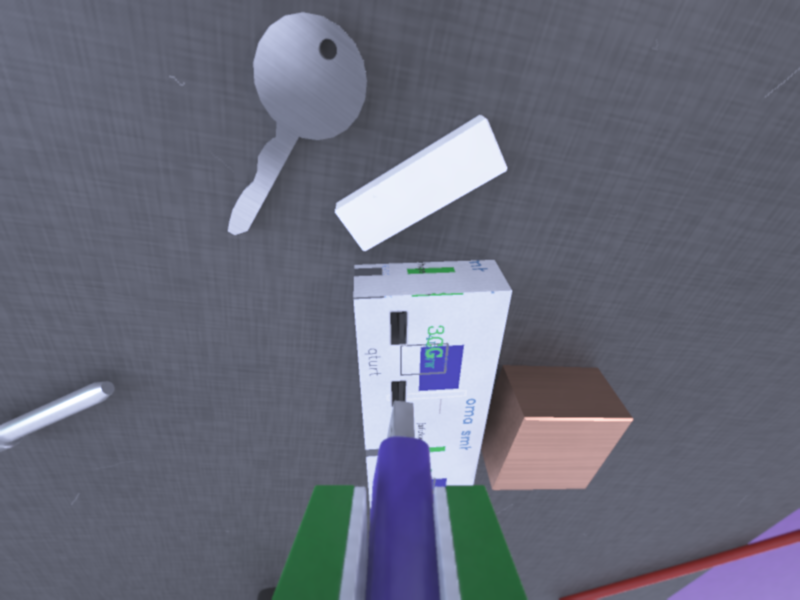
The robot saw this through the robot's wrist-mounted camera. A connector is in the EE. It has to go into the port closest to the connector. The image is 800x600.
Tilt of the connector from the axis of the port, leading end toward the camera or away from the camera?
away
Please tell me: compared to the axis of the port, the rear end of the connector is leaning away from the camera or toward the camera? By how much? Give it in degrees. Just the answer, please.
4° toward
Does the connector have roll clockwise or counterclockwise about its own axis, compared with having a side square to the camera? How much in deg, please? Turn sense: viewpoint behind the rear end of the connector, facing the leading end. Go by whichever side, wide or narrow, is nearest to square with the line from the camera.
9° clockwise
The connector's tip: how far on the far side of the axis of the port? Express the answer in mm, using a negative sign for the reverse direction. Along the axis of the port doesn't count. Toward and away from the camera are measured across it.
3
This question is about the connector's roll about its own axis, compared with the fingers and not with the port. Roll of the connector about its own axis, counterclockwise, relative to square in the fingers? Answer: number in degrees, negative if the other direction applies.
-9
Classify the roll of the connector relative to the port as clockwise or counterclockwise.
clockwise
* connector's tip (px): [399, 419]
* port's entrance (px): [398, 328]
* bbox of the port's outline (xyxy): [390, 310, 407, 345]
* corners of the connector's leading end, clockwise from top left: [394, 399], [413, 401], [405, 437], [386, 435]
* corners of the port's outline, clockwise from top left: [390, 311], [407, 310], [406, 344], [390, 345]
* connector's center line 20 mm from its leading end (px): [399, 502]
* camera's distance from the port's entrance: 11.3 cm
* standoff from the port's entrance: 29 mm
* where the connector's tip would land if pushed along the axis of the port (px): [392, 337]
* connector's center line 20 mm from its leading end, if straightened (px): [408, 505]
